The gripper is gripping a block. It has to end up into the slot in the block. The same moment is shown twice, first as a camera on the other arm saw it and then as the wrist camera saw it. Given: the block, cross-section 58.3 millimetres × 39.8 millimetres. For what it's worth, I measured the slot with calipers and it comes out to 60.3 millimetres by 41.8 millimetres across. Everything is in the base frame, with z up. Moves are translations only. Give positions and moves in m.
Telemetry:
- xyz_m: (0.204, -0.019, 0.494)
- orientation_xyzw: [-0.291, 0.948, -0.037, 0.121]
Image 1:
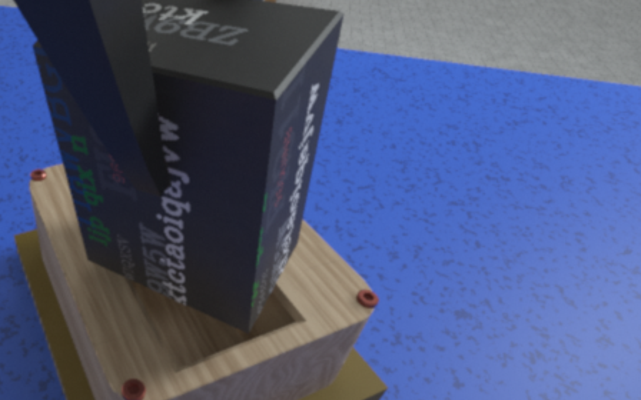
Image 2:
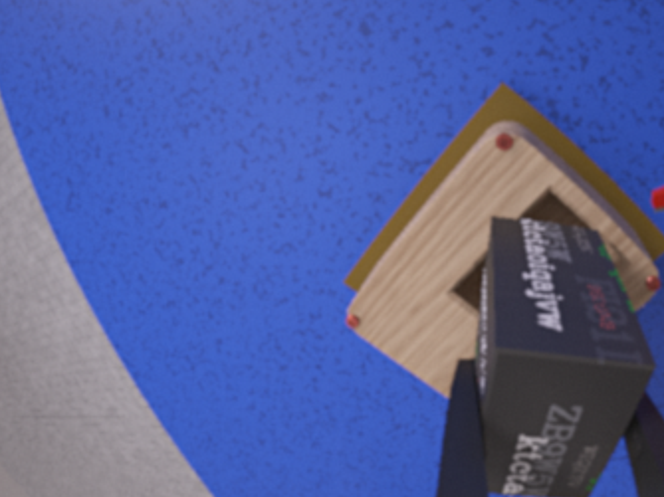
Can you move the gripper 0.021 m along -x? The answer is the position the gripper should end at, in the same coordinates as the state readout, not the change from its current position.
(0.183, -0.019, 0.494)
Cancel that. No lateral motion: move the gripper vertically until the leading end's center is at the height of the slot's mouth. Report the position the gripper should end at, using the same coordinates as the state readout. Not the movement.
(0.204, -0.019, 0.488)
